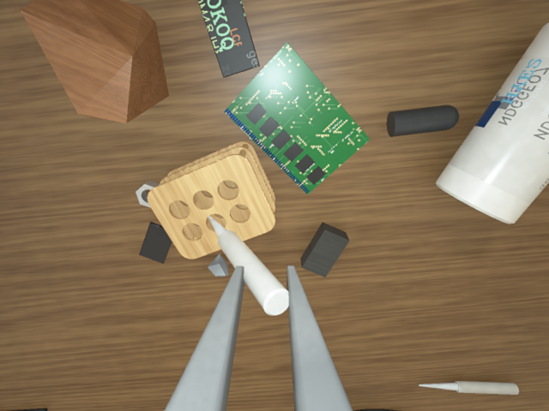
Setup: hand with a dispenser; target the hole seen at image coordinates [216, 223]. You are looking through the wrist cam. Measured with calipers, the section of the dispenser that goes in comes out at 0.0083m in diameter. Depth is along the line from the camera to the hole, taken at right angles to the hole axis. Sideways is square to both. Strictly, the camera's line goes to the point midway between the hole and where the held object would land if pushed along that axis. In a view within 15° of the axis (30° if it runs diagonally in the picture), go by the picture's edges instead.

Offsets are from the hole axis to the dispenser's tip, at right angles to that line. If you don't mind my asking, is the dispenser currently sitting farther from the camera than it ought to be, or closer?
closer

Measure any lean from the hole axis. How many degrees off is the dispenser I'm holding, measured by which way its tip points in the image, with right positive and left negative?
-20°

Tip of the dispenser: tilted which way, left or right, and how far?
20° to the left

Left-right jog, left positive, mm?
-6.2 mm

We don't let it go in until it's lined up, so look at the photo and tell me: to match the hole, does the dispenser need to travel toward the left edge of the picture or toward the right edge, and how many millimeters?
Toward the right edge, 6.2 mm

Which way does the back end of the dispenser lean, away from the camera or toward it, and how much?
Toward the camera, 16 degrees.
